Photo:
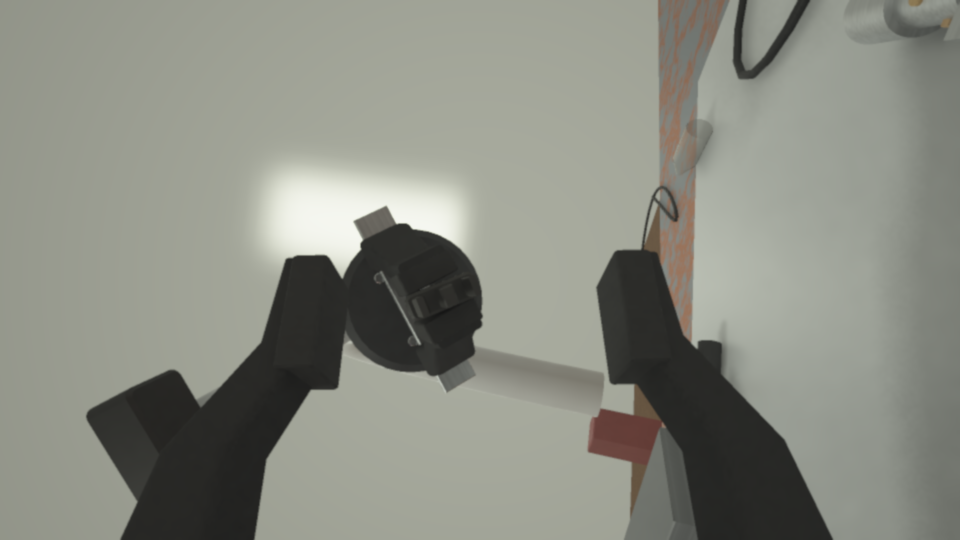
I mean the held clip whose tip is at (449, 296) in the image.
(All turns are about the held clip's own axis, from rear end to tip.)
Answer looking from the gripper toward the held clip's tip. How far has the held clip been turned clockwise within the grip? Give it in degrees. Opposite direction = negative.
-6
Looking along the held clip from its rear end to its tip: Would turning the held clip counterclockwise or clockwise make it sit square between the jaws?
Clockwise
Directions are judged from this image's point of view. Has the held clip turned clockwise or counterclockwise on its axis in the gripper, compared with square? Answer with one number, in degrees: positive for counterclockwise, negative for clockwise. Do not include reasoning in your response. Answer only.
-6
